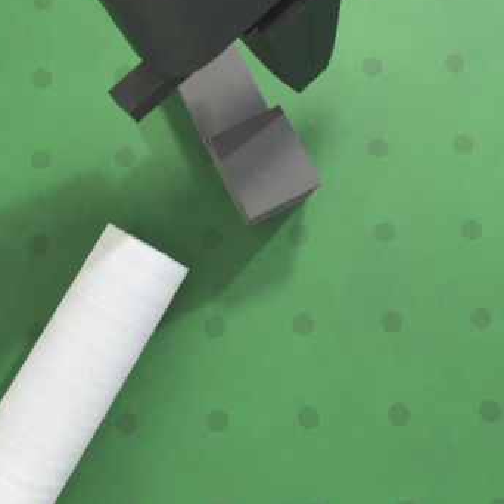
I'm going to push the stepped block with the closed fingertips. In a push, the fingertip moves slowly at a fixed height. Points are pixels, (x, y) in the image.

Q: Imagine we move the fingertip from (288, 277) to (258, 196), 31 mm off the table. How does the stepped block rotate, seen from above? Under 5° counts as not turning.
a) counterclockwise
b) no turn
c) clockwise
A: b
